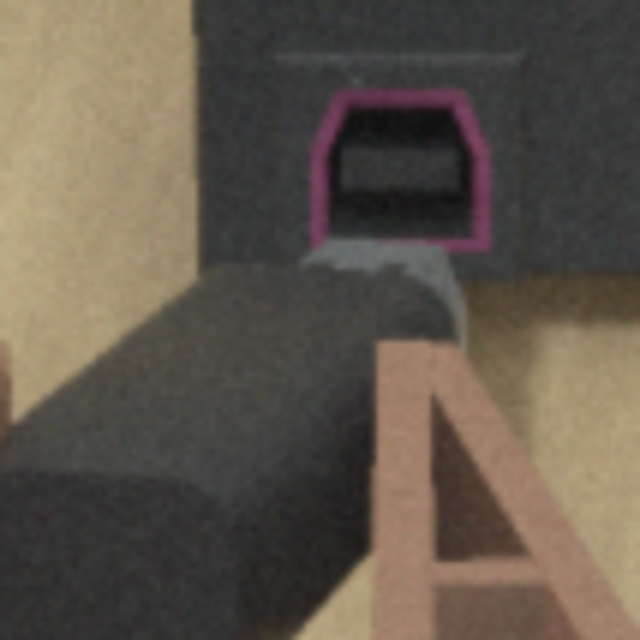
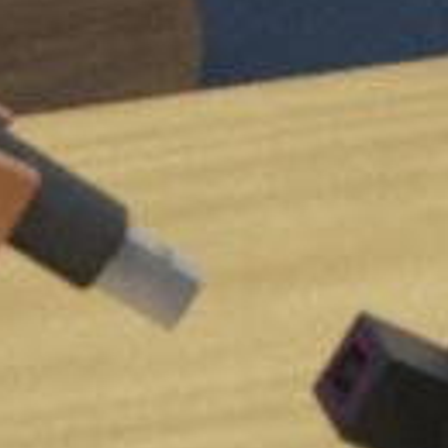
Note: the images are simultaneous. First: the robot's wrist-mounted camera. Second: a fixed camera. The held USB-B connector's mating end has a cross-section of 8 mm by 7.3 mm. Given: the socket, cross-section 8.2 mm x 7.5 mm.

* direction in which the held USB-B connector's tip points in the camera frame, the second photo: [0.79, 0.55, 0.25]
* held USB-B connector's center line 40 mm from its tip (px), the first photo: [136, 547]
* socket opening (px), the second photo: [348, 372]
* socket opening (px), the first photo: [400, 171]
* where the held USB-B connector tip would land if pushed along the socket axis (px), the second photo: [347, 370]
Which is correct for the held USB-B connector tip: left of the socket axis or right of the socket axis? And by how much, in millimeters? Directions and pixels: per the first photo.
left, 1 mm
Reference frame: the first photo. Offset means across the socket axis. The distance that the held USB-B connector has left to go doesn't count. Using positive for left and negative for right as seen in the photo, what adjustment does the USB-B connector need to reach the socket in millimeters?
-1 mm
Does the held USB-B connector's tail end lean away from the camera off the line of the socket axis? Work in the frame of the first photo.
no
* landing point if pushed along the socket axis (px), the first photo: [389, 170]
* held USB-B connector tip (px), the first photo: [387, 313]
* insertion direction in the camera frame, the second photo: [0.77, 0.43, 0.47]
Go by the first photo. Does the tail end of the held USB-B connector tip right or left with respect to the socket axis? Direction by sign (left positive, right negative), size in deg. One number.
14.3
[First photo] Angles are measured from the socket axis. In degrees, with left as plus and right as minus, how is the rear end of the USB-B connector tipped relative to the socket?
+14.3°
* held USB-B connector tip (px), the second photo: [186, 300]
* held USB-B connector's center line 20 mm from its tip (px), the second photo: [53, 216]
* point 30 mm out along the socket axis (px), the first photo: [399, 347]
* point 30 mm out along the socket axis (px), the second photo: [153, 288]
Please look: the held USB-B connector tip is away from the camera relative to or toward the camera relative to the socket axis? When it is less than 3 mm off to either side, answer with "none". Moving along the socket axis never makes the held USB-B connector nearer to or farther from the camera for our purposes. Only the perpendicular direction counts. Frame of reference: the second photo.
none
